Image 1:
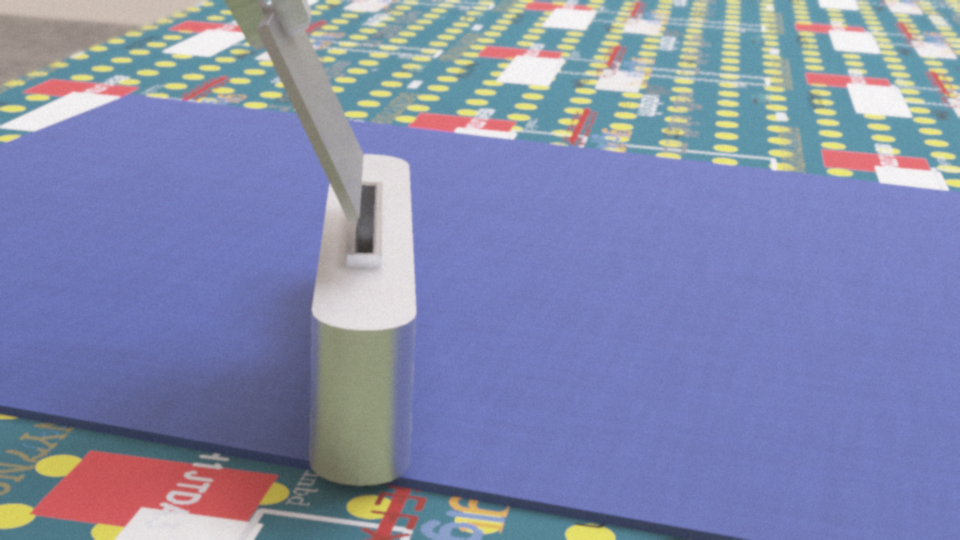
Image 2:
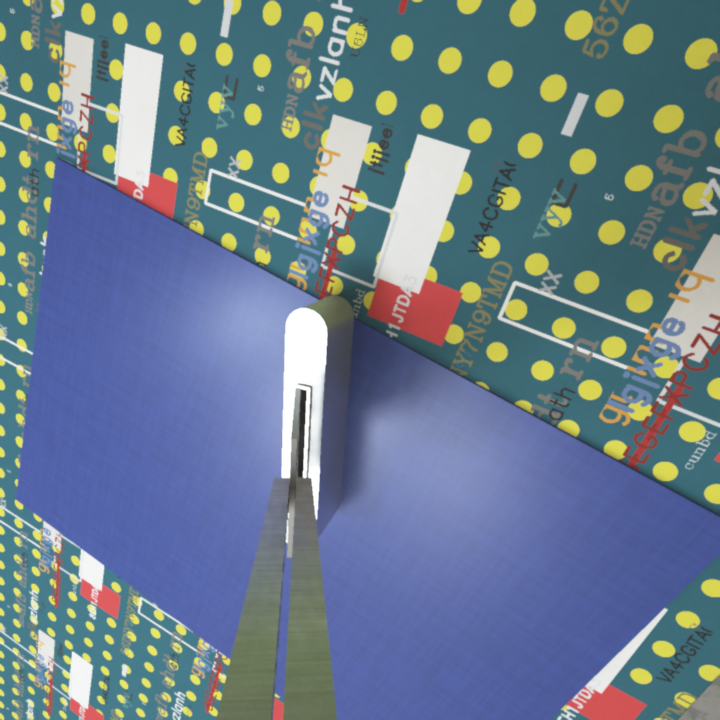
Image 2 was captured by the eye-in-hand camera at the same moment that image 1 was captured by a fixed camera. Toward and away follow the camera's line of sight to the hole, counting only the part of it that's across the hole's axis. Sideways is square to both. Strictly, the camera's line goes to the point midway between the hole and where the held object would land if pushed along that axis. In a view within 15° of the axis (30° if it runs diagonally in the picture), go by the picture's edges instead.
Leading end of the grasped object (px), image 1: (357, 186)
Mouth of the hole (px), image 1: (365, 215)
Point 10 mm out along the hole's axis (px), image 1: (366, 172)
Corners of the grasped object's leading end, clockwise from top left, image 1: (354, 159), (364, 155), (359, 218), (349, 223)
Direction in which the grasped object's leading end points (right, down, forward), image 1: [0.39, 0.86, 0.32]
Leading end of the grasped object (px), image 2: (296, 440)
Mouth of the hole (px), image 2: (300, 441)
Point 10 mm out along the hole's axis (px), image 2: (289, 451)
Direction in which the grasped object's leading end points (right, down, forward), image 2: [-0.09, -0.33, 0.94]
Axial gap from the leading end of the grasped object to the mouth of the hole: 8.2 mm
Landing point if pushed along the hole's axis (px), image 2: (304, 432)
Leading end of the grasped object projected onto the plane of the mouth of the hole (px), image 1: (356, 222)
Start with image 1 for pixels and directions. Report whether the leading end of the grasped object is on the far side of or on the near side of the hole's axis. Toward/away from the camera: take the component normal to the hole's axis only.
Near side
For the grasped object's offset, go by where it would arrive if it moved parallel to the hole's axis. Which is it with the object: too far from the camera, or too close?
Too close to the camera, 5.6 mm.
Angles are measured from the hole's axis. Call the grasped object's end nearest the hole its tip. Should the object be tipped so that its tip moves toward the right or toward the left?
Its tip should move toward the left.
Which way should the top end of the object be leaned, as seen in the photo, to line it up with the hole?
Right
